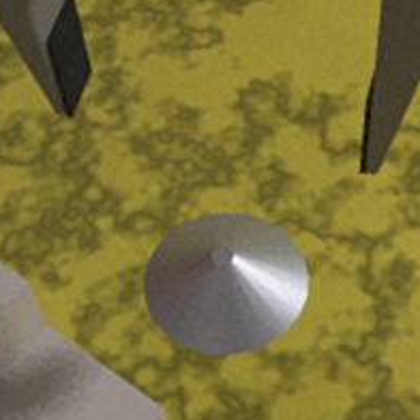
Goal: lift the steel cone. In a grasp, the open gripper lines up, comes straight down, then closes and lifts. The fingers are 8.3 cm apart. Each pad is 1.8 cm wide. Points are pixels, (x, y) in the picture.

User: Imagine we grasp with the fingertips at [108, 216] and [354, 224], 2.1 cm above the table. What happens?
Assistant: The fingers miss it, and close on air.
